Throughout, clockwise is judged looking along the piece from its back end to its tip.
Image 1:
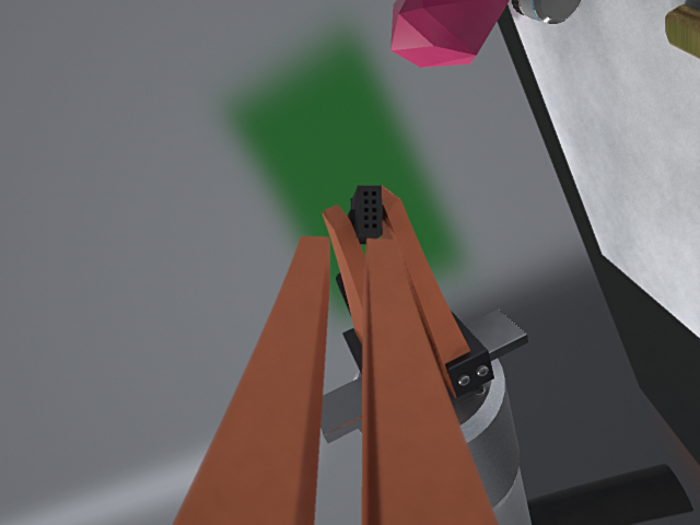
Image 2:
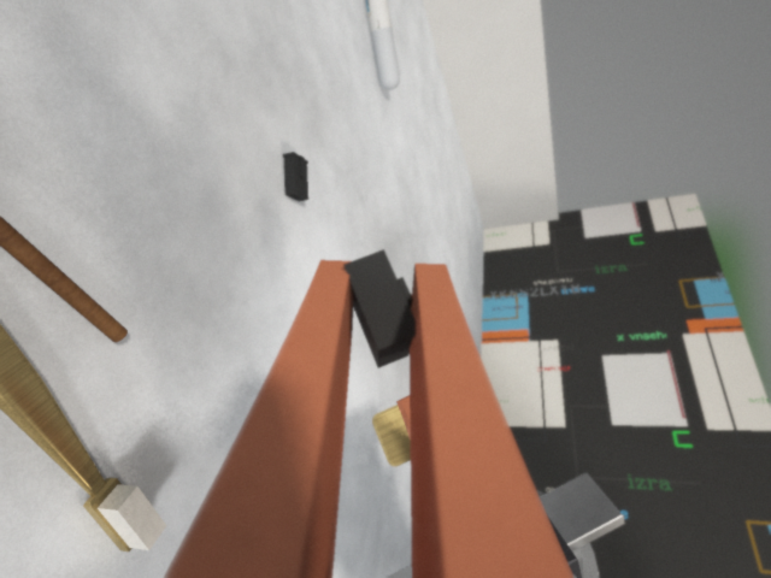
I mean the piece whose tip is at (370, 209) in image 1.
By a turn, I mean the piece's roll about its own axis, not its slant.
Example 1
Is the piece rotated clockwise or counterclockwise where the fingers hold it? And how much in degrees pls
Counterclockwise, 24°

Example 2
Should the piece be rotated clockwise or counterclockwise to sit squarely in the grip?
Clockwise
